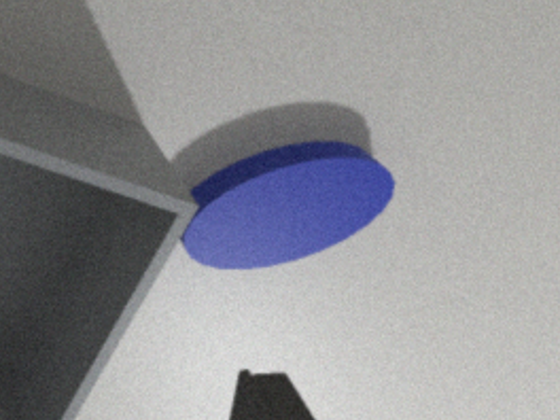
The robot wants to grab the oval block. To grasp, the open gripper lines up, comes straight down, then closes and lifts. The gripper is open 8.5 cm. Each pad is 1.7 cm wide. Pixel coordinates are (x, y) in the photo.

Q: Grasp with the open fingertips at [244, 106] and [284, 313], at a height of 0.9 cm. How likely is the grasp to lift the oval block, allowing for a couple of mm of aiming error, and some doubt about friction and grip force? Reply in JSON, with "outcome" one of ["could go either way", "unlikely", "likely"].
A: {"outcome": "likely"}
